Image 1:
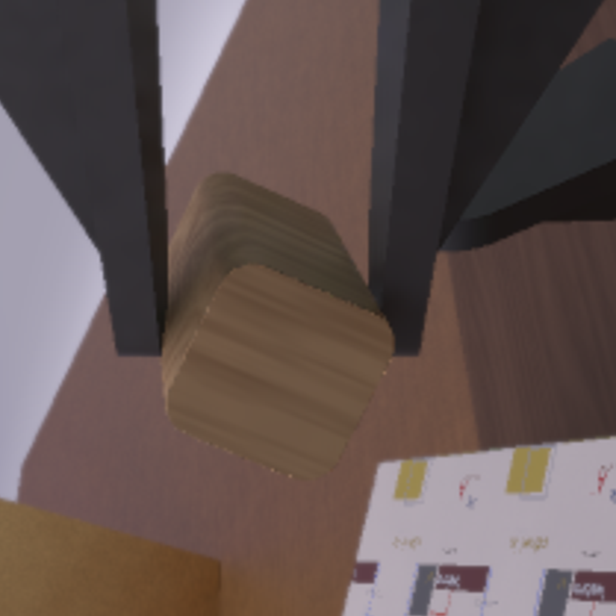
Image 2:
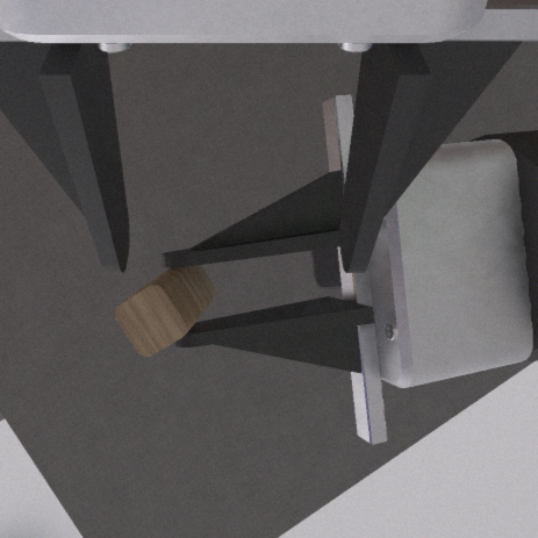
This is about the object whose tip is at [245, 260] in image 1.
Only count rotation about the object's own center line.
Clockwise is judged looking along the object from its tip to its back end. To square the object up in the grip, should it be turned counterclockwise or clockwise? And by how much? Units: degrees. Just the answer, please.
26° clockwise
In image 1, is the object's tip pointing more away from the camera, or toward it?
away
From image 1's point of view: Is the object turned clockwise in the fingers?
yes
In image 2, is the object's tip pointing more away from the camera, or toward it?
toward
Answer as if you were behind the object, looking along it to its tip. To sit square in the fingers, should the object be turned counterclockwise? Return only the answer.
yes
